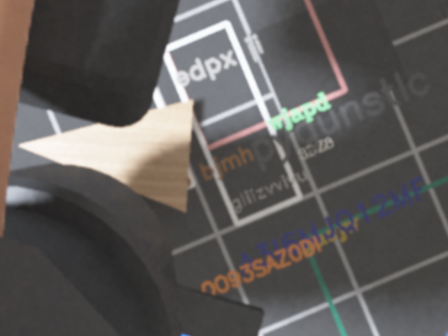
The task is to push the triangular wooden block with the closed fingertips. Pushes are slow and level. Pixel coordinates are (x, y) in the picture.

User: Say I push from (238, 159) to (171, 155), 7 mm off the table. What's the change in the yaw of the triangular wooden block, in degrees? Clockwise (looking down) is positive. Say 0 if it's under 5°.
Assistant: 0

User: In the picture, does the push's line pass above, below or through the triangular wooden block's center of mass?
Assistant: Through it
